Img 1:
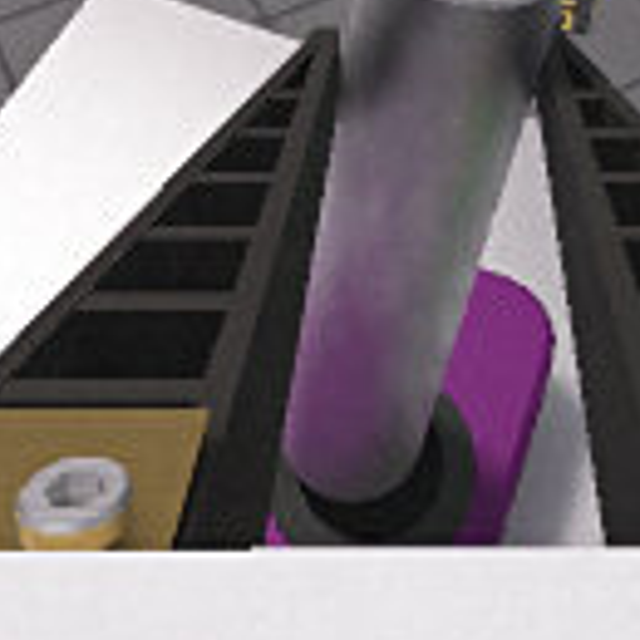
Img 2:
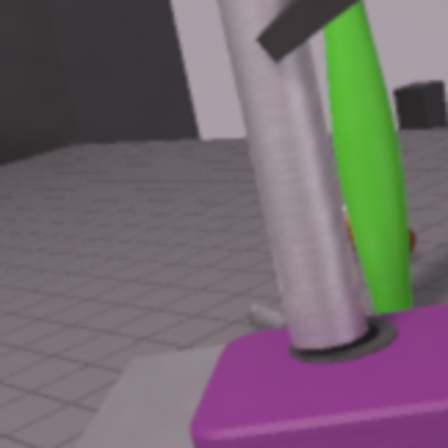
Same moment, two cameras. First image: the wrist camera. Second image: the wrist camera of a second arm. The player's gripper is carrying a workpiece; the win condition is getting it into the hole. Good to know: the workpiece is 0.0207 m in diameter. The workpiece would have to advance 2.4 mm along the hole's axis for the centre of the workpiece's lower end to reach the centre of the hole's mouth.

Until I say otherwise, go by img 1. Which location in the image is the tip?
(352, 425)

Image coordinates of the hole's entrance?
(371, 462)

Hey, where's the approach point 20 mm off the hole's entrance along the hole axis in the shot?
(377, 393)

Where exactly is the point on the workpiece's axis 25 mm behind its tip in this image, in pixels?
(374, 336)

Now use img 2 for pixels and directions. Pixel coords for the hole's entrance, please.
(342, 337)

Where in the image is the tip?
(329, 335)

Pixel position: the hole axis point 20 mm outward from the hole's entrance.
(329, 268)

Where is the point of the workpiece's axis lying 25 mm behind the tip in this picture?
(310, 246)

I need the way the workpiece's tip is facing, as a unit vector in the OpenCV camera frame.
[0.21, 0.95, 0.23]

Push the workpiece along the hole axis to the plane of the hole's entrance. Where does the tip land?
(331, 344)

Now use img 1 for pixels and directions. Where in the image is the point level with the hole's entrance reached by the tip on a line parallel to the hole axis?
(351, 433)

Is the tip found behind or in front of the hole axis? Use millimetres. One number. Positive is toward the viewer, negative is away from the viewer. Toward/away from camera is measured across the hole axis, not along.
-3.9

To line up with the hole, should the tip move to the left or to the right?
right

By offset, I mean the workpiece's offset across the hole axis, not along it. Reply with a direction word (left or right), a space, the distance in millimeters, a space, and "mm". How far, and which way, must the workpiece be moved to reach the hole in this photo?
right 3.1 mm

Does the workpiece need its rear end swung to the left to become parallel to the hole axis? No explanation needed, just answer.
yes

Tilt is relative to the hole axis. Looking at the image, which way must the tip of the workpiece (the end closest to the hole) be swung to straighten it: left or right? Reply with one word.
right

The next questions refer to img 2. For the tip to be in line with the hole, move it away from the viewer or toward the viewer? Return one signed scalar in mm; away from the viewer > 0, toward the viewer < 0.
3.8
